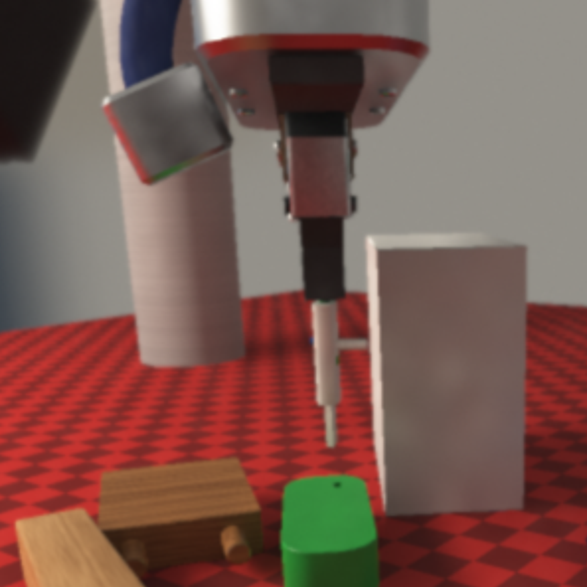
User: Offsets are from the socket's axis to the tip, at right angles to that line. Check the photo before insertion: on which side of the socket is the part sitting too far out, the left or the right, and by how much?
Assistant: The left, 1 mm
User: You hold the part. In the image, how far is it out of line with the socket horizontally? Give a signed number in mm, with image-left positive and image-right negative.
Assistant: +1 mm
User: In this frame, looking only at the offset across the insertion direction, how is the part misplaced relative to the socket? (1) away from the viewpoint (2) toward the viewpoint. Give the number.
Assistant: 2
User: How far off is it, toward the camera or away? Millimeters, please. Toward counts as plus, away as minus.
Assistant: +6 mm
